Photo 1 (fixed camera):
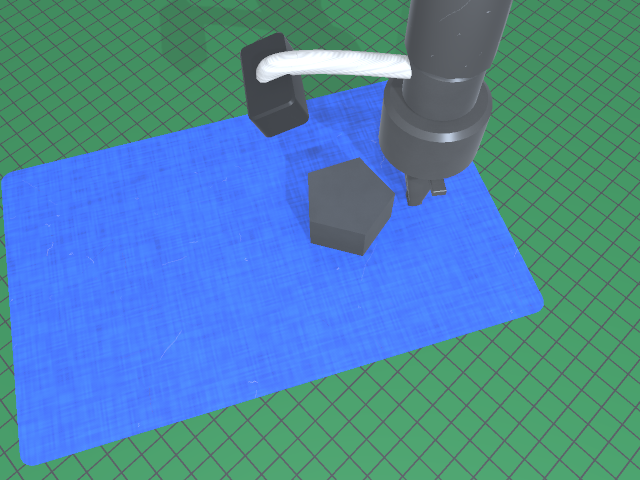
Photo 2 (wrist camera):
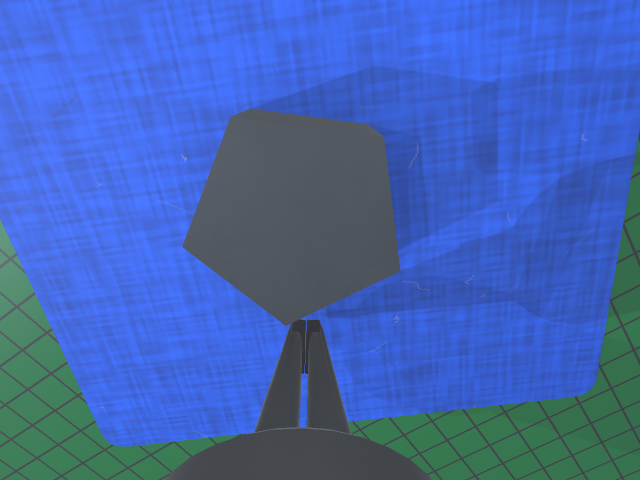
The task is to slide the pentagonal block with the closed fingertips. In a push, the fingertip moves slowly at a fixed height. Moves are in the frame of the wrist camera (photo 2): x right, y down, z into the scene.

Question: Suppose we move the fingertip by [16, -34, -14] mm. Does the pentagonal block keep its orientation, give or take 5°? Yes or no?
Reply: No

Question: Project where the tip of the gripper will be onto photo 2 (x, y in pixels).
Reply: [344, 254]

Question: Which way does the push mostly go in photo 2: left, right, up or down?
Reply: up

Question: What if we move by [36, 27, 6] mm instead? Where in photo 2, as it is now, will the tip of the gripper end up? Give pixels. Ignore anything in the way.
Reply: [386, 385]
